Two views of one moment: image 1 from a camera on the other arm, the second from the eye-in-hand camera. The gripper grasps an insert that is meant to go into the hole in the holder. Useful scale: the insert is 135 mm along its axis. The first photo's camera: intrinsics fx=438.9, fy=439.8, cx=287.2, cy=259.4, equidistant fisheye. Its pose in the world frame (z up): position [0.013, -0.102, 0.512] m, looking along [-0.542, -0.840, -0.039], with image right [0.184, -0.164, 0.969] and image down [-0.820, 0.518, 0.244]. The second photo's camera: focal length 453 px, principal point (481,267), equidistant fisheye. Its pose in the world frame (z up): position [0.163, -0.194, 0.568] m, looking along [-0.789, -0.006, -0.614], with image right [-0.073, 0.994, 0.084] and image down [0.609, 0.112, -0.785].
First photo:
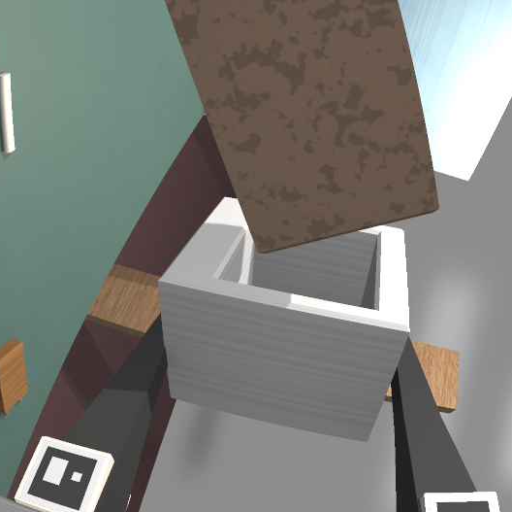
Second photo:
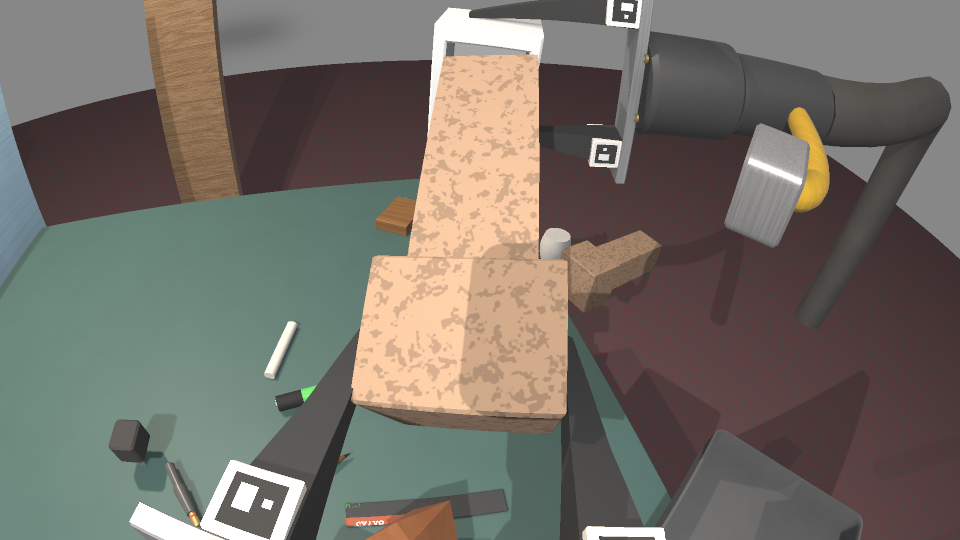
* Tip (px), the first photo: (341,198)
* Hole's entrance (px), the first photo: (307,251)
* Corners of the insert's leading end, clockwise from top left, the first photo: (274,189), (398,157), (433,212), (265,253)
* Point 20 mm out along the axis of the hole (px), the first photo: (317,182)
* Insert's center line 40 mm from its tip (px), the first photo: (294,32)
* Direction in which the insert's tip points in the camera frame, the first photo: [0.29, 0.82, 0.49]
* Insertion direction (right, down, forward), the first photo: [-0.10, 0.84, 0.54]
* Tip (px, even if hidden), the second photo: (493,87)
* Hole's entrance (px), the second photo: (483,85)
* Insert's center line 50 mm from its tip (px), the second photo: (486,179)
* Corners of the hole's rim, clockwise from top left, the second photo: (446,42), (529,53), (517,126), (440,116)
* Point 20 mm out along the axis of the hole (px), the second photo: (479,100)
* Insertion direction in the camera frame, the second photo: [0.08, -0.67, 0.73]
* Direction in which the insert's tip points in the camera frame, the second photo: [0.07, -0.91, 0.42]
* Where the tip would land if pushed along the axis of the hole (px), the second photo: (496,73)
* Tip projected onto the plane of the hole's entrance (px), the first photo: (329,266)
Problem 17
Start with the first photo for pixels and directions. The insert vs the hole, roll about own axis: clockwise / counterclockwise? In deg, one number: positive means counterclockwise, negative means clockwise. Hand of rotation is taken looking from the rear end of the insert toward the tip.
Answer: +10
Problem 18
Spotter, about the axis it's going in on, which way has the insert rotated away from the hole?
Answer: Counterclockwise
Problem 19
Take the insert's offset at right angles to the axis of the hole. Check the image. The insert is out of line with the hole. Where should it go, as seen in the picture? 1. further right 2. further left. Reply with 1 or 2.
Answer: 2
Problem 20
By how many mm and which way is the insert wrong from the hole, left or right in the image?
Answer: 6.4 mm right
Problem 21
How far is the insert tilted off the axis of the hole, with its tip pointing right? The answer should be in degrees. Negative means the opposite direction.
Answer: +22
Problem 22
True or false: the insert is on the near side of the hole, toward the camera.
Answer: True
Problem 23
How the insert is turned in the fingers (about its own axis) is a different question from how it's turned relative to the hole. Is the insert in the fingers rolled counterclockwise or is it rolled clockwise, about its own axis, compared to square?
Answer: Counterclockwise
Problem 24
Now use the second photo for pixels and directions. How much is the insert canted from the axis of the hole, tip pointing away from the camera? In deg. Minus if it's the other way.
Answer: -22
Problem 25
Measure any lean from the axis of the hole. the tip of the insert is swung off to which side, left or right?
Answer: left
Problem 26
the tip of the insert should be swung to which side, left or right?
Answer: right
